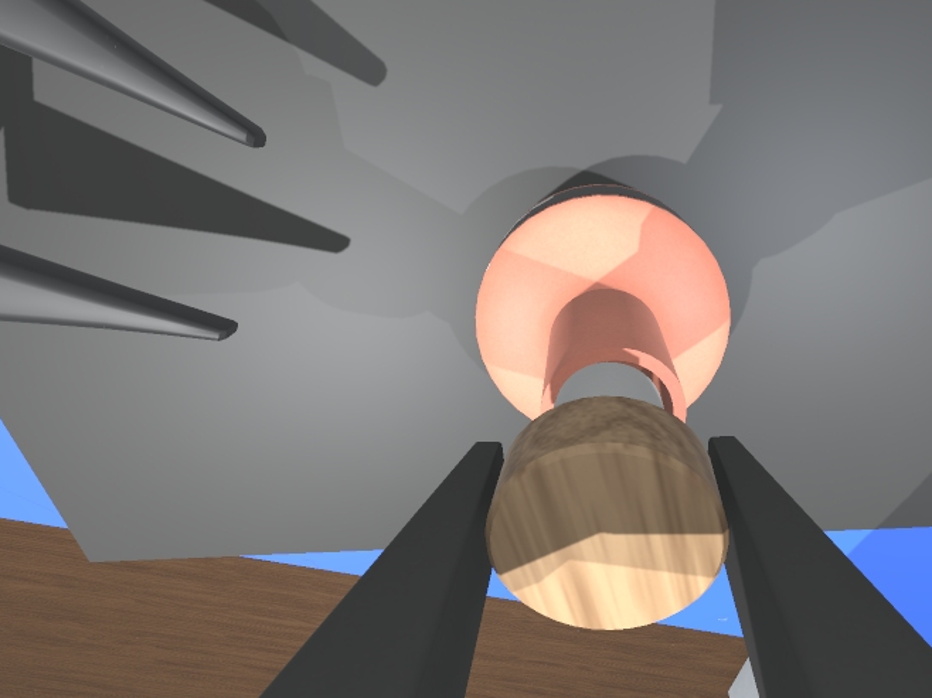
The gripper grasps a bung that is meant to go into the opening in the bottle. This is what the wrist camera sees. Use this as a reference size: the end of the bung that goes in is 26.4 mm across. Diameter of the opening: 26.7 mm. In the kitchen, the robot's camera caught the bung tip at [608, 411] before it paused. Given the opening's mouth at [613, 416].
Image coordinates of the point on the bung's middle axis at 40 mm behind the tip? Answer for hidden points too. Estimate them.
[606, 533]
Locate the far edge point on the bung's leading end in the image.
[613, 456]
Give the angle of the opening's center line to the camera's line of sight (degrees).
29°
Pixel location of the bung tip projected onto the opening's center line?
[613, 418]
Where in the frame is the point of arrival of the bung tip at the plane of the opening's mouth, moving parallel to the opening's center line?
[608, 408]
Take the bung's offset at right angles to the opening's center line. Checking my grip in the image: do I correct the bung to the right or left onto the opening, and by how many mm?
Right, 1 mm
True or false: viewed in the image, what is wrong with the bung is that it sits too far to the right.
False
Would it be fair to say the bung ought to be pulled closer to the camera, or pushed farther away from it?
pushed
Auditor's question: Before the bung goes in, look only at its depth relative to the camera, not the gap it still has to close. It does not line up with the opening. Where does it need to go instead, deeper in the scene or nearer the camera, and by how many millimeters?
Deeper in the scene, 2 mm
